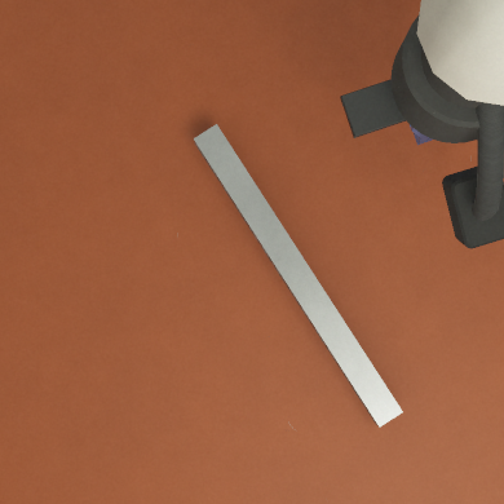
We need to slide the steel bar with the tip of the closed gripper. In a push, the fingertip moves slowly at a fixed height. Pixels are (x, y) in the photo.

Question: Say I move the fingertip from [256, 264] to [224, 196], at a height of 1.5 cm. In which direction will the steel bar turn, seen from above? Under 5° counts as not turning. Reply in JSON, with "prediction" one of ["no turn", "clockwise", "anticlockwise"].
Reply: {"prediction": "no turn"}
